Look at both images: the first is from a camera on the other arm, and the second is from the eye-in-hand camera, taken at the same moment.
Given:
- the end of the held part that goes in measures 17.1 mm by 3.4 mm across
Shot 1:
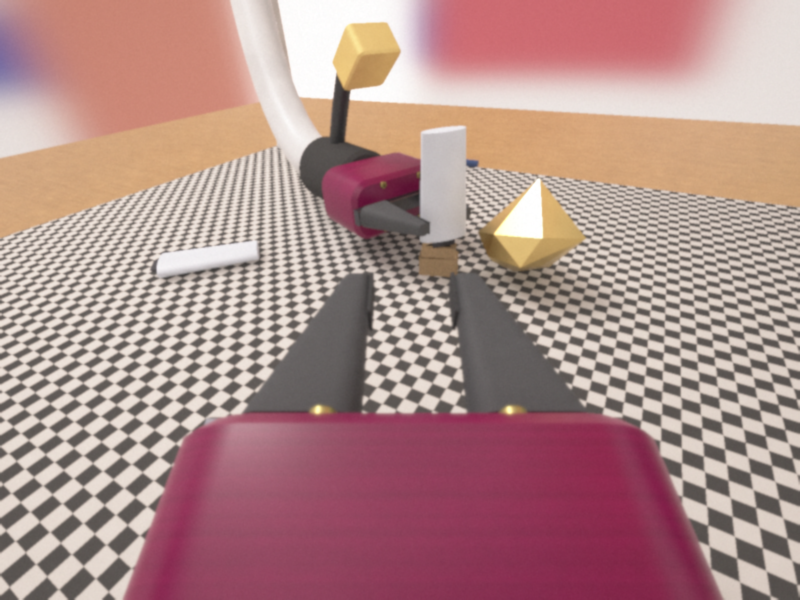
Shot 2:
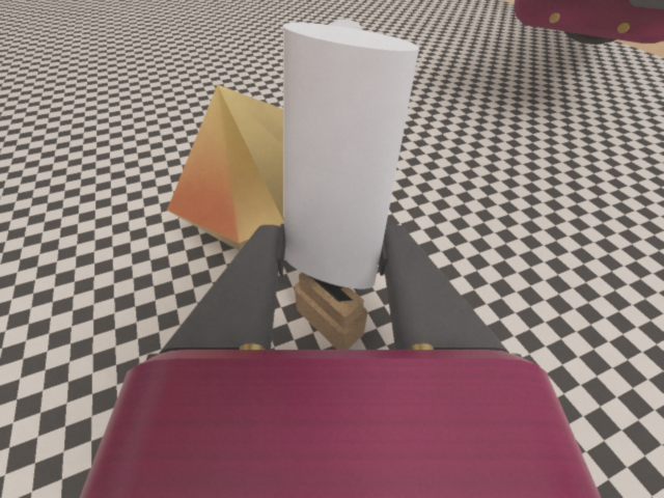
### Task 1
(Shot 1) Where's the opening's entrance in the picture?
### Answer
x=439, y=245

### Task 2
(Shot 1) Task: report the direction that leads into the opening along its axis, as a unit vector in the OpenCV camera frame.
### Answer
[0.03, 0.82, 0.58]

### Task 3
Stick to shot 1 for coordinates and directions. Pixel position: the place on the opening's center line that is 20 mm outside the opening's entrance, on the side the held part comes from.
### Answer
x=439, y=219

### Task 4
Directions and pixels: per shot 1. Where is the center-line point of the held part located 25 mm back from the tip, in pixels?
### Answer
x=443, y=213

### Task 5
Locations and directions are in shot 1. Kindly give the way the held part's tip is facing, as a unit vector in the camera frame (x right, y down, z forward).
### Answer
[0.06, 0.79, 0.61]

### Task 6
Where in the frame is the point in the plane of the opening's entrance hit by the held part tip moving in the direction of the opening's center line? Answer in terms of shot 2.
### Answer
x=327, y=280

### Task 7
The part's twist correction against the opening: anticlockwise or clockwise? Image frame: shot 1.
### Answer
The twist correction is clockwise.

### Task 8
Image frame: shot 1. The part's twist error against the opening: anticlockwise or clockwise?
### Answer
The twist error is anticlockwise.

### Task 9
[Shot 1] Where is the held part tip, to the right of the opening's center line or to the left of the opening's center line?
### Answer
Right

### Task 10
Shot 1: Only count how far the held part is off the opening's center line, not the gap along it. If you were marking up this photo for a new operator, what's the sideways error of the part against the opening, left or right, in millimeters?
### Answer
Right, 3 mm

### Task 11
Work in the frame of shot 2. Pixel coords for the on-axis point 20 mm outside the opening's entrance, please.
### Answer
x=331, y=250

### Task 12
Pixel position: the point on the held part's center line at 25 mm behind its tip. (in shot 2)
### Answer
x=331, y=231

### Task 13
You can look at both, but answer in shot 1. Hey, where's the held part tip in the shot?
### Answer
x=443, y=245

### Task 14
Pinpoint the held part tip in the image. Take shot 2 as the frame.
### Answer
x=327, y=280

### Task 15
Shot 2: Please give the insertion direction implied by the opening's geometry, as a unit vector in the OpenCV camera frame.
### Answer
[0.00, 0.67, 0.75]

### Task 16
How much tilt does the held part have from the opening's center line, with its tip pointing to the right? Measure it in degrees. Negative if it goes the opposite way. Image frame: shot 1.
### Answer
+1

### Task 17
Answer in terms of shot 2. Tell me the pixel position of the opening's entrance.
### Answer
x=330, y=287

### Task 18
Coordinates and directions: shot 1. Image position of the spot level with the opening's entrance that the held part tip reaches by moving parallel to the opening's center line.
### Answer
x=443, y=246

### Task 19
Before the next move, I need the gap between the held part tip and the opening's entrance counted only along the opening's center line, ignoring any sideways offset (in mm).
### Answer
0

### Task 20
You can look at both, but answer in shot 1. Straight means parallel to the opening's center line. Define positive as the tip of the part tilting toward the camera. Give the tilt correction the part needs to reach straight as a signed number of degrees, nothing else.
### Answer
2

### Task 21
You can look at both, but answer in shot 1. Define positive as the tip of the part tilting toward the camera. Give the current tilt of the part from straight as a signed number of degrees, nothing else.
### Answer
-2

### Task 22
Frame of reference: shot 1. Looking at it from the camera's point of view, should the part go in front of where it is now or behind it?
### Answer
behind

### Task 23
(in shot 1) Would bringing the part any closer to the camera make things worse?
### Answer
Yes

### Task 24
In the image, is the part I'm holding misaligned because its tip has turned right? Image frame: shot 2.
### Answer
No

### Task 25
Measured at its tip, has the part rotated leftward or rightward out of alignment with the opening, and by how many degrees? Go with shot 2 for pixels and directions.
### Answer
Leftward, 2°
